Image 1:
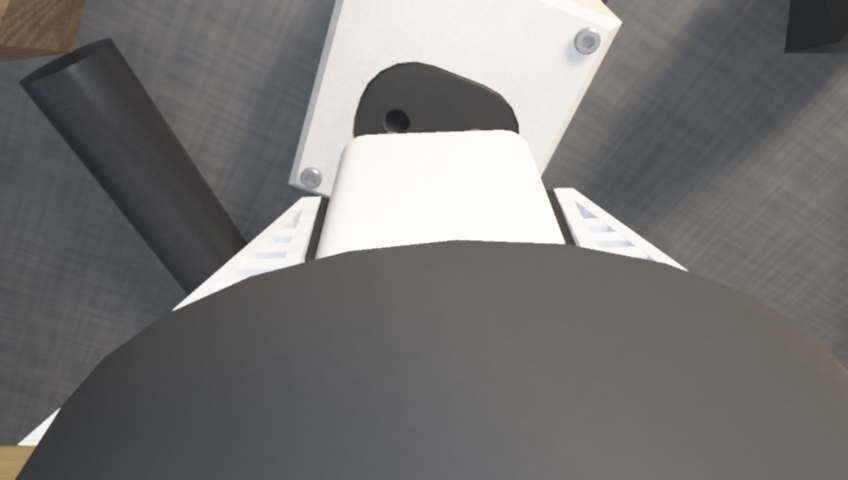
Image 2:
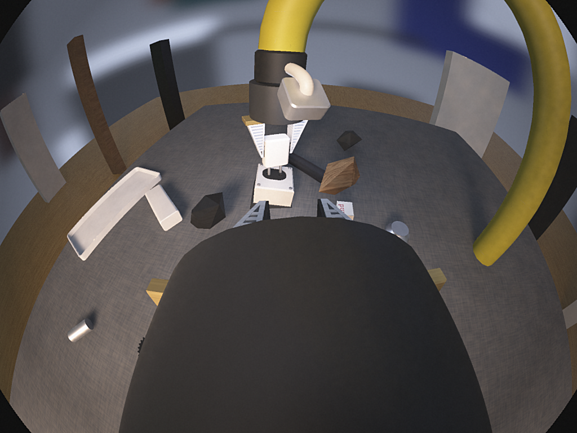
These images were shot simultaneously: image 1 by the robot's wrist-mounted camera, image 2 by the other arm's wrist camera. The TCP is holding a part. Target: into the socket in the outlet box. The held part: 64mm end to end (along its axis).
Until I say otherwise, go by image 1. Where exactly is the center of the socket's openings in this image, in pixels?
(435, 136)
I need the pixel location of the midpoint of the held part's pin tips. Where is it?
(433, 138)
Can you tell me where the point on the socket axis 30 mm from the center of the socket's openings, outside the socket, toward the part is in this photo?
(424, 195)
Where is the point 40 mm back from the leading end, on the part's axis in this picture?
(438, 232)
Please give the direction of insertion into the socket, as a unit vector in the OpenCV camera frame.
[0.09, -0.52, 0.85]
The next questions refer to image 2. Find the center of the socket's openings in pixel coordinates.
(274, 173)
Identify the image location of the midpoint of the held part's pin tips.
(274, 173)
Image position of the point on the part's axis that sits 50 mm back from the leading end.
(275, 145)
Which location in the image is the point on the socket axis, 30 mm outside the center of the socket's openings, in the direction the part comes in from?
(277, 157)
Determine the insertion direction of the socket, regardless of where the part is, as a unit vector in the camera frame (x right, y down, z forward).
[-0.17, 0.67, 0.72]
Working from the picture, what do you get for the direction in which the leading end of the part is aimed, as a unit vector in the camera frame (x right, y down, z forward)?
[-0.07, 0.68, 0.73]
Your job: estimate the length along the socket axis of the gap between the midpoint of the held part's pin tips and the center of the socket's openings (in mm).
1 mm
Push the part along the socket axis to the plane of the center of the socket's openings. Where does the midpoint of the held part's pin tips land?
(274, 174)
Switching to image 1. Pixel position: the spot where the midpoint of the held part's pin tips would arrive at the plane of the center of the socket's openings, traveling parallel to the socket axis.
(433, 136)
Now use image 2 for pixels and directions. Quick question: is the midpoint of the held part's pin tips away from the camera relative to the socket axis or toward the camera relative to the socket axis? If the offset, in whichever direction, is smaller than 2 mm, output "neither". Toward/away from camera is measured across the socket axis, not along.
neither
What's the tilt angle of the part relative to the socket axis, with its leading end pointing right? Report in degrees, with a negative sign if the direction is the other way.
6
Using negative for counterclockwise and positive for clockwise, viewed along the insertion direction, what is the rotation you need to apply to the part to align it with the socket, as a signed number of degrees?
+22°
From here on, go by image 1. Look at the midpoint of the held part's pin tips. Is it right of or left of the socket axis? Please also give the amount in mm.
0 mm
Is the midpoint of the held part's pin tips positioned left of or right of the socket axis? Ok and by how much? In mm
0 mm
